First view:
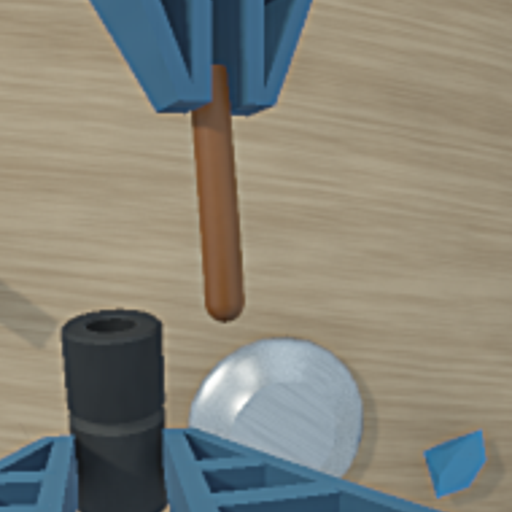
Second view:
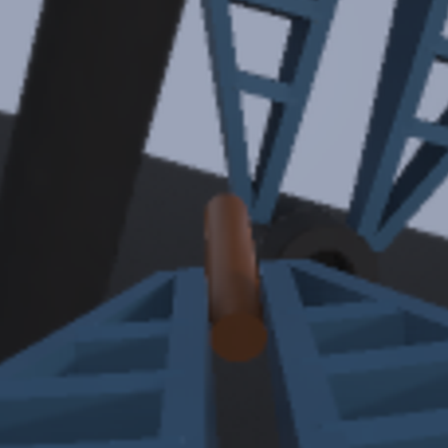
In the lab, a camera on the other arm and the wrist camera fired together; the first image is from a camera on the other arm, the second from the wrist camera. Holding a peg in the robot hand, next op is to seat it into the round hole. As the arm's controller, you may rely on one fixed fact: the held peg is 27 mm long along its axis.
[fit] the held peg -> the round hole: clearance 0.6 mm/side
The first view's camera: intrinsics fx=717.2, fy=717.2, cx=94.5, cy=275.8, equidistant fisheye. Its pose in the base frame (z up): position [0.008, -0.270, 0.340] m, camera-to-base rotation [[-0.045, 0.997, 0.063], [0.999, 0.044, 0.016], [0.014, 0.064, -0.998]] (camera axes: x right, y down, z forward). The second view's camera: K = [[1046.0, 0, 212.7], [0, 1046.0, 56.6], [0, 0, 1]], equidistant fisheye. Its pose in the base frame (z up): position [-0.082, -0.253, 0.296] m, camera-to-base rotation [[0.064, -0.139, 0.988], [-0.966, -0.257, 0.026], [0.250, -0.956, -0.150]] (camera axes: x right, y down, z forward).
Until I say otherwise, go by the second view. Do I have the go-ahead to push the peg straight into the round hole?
Not yet. Swing the peg's back end 3.8° to the right and 13.7° toward the top of the picture, pivoting on its leading end. Shift the peg 10 mm to the right and 8 mm toward the bottom of the picture. Then slide it straight in.
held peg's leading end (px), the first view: (225, 322)
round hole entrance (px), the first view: (111, 323)
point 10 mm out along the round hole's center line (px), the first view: (105, 233)
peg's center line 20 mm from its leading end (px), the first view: (212, 131)
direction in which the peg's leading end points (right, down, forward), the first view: [0.06, 1.00, 0.00]
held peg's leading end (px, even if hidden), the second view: (225, 207)
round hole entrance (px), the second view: (326, 278)
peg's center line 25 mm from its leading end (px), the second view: (237, 326)
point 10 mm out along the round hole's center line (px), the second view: (348, 299)
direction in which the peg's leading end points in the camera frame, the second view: [-0.02, -0.23, 0.97]
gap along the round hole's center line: 1 mm
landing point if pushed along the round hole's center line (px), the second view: (224, 206)
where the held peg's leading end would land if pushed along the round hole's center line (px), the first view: (225, 329)
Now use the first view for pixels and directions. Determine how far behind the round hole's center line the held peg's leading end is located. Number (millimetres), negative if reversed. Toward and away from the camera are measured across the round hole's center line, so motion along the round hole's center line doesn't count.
-4
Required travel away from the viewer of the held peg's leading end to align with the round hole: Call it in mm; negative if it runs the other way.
4
